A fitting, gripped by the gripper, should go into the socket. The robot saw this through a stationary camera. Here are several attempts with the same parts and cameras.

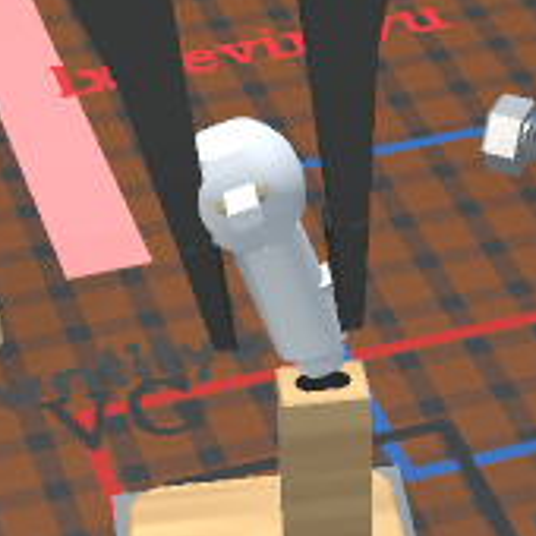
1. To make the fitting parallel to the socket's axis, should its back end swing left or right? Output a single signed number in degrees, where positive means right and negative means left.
18

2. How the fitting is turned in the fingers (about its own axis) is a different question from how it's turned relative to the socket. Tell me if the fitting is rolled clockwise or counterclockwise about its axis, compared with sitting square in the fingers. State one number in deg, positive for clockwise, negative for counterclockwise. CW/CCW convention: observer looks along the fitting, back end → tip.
0

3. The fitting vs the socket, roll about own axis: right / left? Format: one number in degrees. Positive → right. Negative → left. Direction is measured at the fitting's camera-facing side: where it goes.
0

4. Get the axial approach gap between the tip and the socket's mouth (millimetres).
2.2

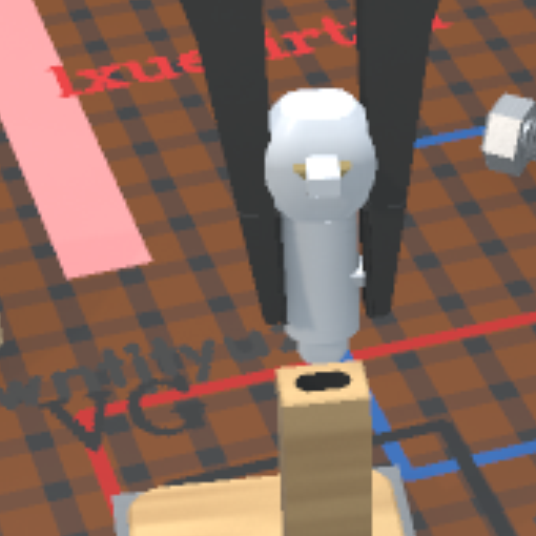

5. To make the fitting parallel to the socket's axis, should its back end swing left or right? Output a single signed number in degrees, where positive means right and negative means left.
0

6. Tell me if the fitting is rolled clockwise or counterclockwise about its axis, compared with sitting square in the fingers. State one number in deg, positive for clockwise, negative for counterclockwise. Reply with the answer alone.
0

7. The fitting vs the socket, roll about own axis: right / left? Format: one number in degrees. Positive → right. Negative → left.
-3

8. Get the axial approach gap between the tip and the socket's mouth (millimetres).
5.2

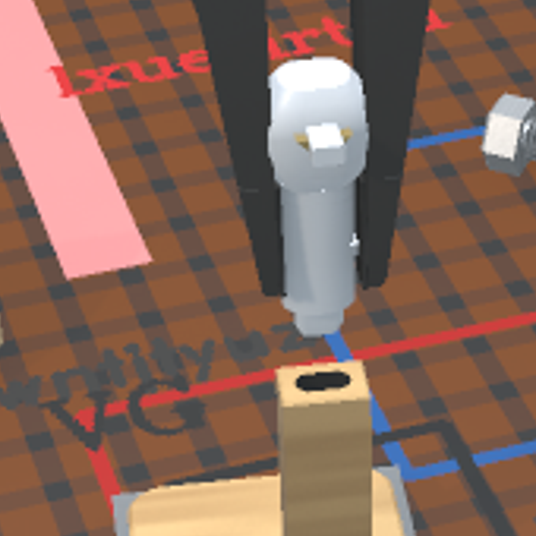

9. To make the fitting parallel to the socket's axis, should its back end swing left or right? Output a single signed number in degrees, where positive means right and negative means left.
0

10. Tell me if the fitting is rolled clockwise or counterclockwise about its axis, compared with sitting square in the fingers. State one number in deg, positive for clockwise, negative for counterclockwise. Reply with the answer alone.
-3

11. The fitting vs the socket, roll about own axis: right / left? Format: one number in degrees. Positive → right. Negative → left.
3

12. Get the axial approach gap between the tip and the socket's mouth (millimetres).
7.5

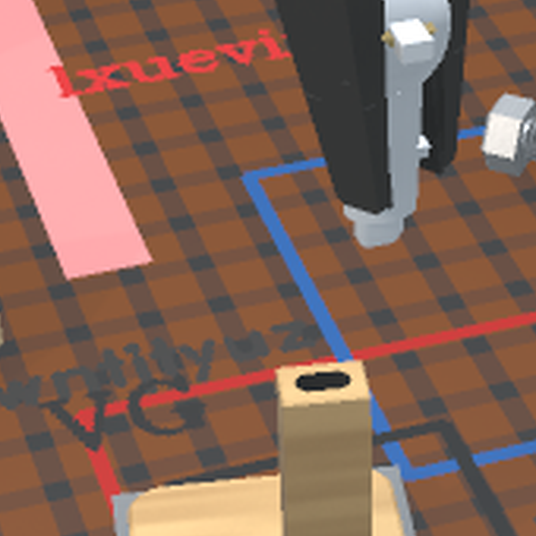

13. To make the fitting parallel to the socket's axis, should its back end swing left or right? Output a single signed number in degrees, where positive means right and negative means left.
-2

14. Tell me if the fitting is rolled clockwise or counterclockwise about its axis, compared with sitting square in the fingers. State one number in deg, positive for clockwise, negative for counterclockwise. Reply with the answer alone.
30

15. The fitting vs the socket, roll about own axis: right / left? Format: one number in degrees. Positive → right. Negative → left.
12

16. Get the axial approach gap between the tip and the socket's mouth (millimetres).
21.7

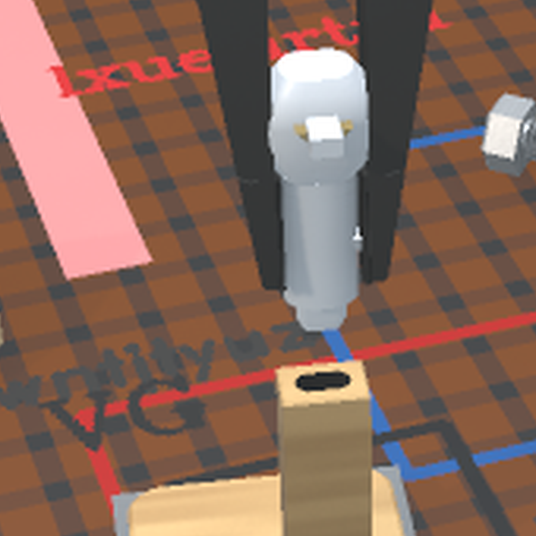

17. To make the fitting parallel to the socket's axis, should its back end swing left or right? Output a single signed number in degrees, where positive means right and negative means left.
0

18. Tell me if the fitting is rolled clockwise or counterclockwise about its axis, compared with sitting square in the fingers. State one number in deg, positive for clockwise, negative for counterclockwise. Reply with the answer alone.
-2

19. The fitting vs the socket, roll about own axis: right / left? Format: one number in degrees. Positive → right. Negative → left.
0

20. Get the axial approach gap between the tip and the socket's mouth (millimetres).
10.3

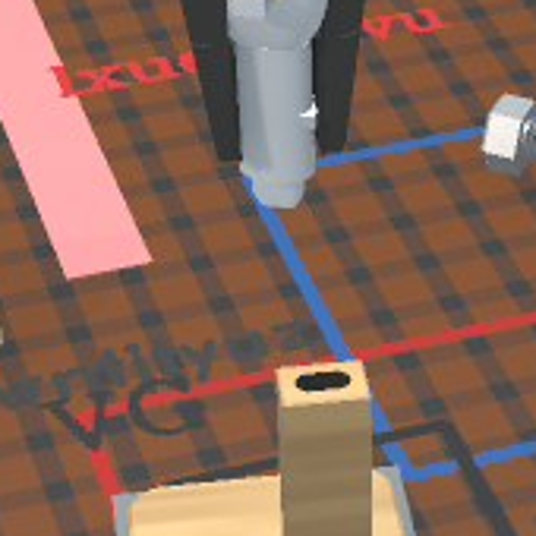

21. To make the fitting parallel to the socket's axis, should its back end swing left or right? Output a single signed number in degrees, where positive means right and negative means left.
0

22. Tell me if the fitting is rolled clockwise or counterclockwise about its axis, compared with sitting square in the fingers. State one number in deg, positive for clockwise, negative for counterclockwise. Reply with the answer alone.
20

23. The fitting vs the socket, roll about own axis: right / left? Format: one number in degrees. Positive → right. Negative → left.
-20

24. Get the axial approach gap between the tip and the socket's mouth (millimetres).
28.1

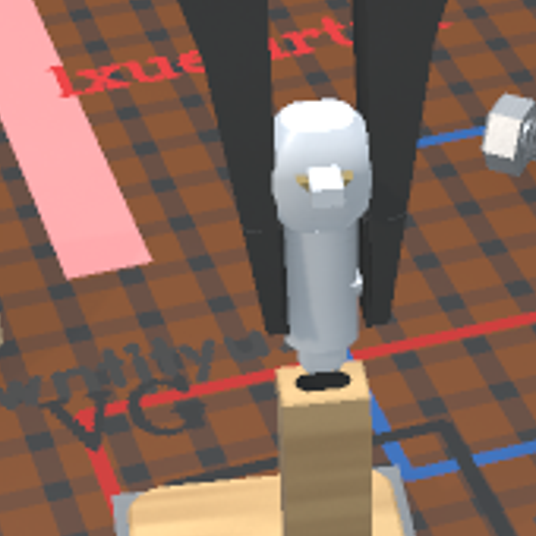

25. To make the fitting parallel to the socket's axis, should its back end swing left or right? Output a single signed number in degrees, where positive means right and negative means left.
0

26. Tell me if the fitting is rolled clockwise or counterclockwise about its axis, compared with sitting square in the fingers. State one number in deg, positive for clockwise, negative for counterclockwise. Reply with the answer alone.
0

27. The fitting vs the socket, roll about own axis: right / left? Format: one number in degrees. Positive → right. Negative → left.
0

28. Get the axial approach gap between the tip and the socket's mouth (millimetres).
2.6

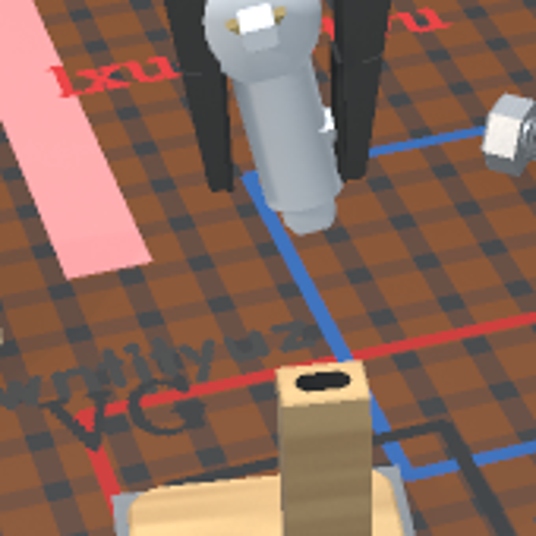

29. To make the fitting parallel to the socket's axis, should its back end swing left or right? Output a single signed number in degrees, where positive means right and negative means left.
11

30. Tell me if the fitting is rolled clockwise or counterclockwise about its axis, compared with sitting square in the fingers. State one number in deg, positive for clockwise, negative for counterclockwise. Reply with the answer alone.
0

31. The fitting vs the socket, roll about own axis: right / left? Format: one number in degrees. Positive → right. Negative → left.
0

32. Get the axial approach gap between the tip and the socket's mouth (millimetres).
29.7
